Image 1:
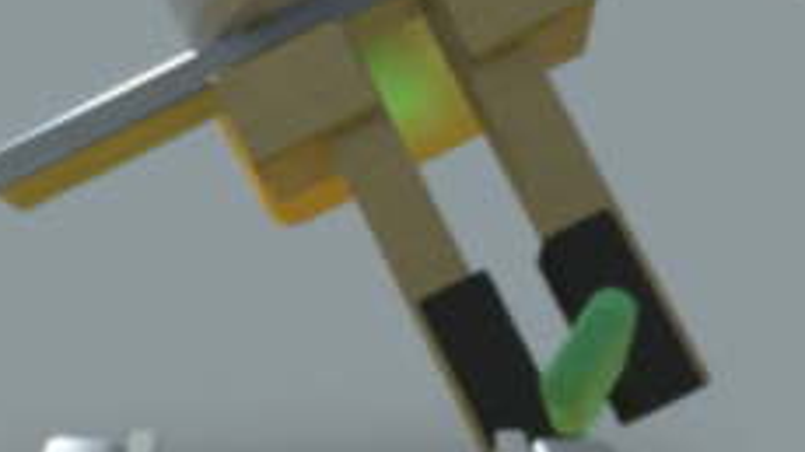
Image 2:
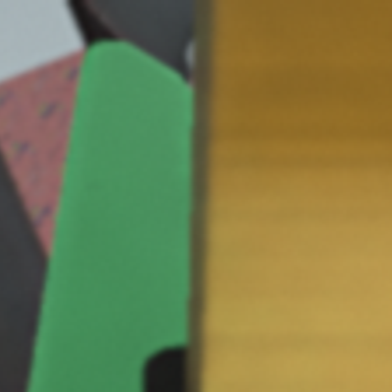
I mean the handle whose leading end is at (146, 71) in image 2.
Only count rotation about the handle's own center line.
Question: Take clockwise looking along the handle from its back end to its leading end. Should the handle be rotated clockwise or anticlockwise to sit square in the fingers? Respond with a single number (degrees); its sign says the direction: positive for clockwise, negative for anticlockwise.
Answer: -29.9

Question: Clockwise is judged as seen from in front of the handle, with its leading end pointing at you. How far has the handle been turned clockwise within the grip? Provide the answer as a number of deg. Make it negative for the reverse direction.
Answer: -29.9

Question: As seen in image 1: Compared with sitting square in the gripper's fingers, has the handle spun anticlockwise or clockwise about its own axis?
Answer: anticlockwise

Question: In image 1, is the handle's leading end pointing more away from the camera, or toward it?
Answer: toward
